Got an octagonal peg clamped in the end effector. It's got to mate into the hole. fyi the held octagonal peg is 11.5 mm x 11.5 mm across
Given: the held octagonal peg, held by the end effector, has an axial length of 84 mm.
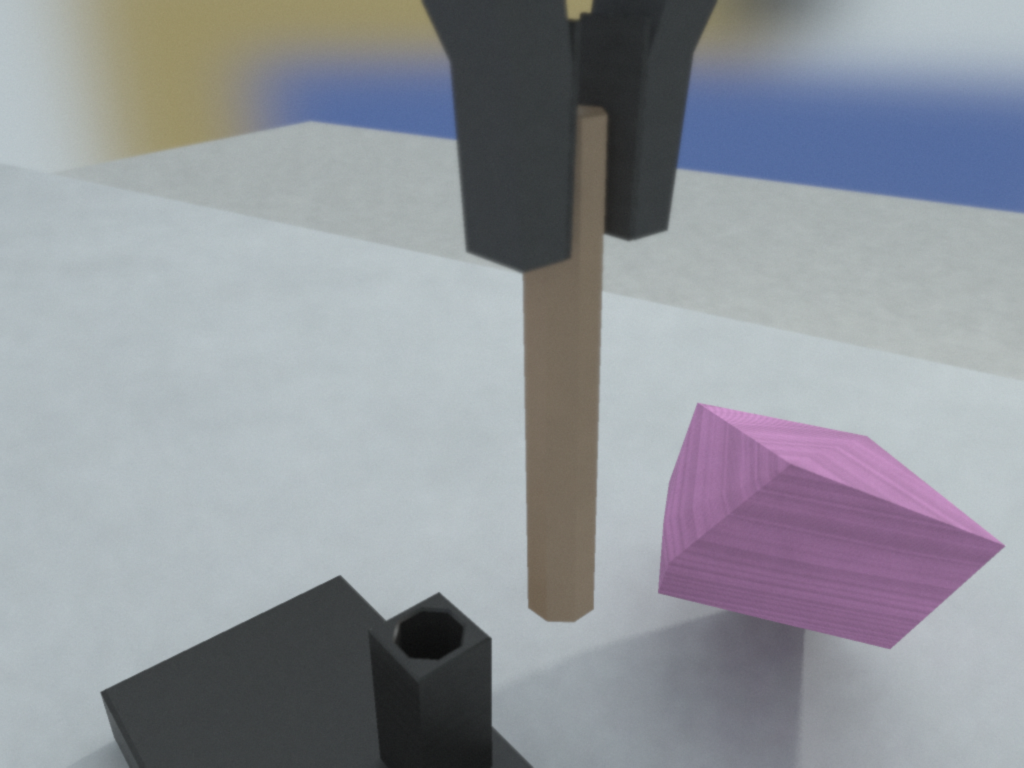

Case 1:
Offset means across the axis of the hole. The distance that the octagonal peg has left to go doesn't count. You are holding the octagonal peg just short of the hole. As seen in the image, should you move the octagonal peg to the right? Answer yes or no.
No

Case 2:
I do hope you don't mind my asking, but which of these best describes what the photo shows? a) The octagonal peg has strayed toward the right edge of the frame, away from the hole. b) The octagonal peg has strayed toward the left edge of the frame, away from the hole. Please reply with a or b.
a

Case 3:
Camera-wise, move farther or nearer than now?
Nearer

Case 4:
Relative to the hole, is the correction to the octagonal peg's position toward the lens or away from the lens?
Toward the lens

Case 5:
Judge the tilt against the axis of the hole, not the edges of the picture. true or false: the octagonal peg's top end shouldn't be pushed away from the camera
true

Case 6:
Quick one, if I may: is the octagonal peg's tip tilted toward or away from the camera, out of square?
Toward

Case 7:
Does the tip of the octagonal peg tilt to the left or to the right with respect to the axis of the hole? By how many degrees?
2° right

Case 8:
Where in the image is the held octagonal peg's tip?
[560, 601]

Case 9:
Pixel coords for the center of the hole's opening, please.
[429, 632]

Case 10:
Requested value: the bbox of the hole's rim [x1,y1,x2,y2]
[395, 609, 463, 657]

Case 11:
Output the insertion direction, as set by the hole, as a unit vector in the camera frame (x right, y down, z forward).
[-0.01, 0.89, 0.45]

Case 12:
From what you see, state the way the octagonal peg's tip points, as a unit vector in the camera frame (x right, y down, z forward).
[0.02, 0.91, 0.42]

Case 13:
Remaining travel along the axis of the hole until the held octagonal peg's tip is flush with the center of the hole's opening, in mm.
6.0 mm

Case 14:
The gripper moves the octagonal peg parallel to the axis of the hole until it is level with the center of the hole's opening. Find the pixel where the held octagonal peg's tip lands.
[559, 626]

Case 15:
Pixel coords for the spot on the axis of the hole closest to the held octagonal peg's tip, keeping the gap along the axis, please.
[428, 607]
